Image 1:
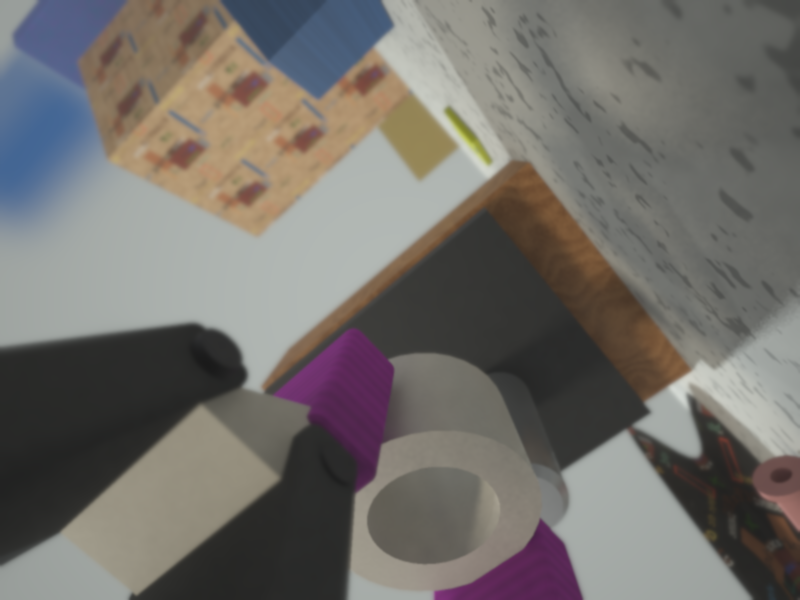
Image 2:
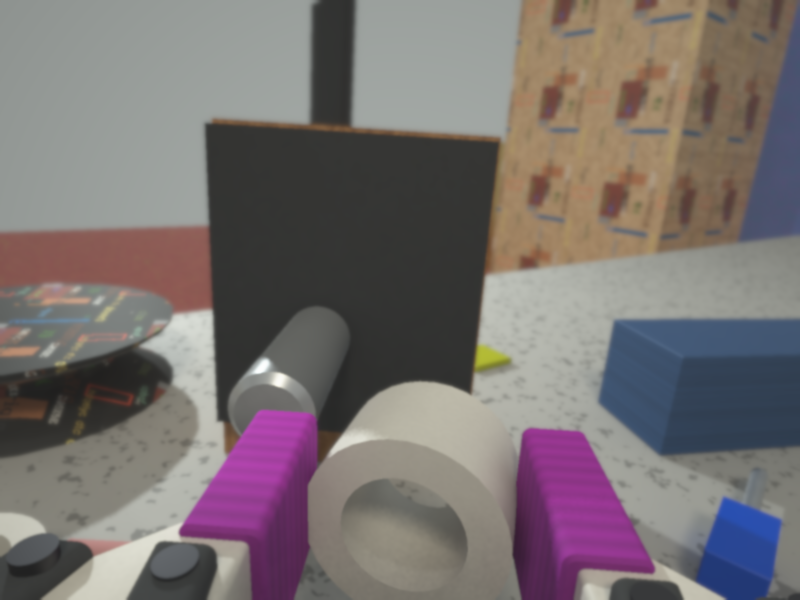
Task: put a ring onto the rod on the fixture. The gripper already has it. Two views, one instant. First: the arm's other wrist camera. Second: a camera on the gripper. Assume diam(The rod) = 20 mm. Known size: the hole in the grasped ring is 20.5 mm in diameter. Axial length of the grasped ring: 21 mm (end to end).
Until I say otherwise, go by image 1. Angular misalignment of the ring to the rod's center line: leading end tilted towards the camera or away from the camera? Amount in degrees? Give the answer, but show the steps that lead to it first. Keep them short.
Leading end at [419, 428]
20 mm back along its center line: [432, 512]
If it were straight, that would be at [415, 496]
The difference has a component of 19.3 px away from the camera
At about 5.57 px/mm, that's 19.3 / 5.57 = 3.5 mm
Its tail end leans asin(3.5 / 20) = 10° that way, so its leading end points towards the camera
So: towards, 10°
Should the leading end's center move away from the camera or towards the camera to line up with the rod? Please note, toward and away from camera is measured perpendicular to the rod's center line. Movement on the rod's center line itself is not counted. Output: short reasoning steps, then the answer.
Image 1: leading end at [419, 428], rod at [526, 506]
Image 2: leading end at [430, 461], rod at [268, 417]
Let g be the gap along the axis, d the offset away from image 1's camera, and s the offset to the right in image 1
s ≈ -19.7 mm
In image 1 it looks -17.0 mm out along the axis: 0.63 g + 0.77 d + 0.1 s = -17.0
In image 2 it looks 31.0 mm across the axis (right is positive): -1.0 d - 0.06 s = 31.0
Solving: g = 12.6 mm, d = -29.8 mm
So: away
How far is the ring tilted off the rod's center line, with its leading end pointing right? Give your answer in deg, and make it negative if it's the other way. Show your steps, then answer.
Leading end at [419, 428]
20 mm back along its center line: [432, 512]
If it were straight, that would be at [415, 496]
The difference has a component of 14.2 px right
At about 6.47 px/mm, that's 14.2 / 6.47 = 2.2 mm
Its tail end leans asin(2.2 / 20) = 6° that way, so its leading end points left
So: -6
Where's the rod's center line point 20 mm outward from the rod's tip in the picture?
[545, 577]
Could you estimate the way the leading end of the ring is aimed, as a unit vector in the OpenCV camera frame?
[-0.07, -0.42, 0.90]
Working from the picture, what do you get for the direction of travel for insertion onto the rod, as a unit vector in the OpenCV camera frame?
[0.06, -0.28, 0.96]
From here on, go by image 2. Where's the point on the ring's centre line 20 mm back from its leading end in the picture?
[404, 531]
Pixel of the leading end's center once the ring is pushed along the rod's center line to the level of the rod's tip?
[431, 427]
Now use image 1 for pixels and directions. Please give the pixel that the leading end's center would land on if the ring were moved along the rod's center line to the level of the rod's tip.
[420, 397]
